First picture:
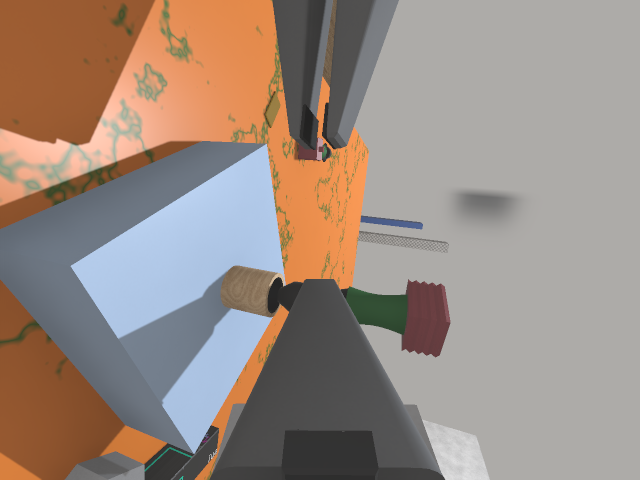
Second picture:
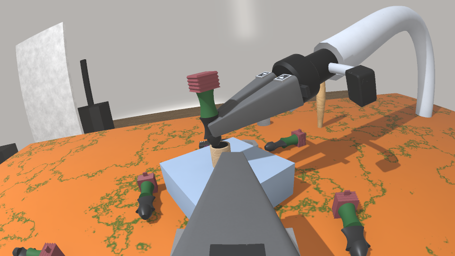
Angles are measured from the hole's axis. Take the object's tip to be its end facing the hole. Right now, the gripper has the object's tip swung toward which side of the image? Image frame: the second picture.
Right
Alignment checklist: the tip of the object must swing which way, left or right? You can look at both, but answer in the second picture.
left
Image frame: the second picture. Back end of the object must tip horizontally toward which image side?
Right
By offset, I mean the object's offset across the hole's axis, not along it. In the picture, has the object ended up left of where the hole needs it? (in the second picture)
Yes
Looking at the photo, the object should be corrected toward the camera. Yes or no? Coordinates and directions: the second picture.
Yes
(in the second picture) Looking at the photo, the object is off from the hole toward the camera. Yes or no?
No
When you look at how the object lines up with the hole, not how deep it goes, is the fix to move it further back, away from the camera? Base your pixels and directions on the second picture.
No
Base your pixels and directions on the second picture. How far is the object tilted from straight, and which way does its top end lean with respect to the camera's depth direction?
2 degrees, top end toward the camera
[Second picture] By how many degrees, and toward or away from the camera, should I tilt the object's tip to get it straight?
2 degrees, toward the camera.
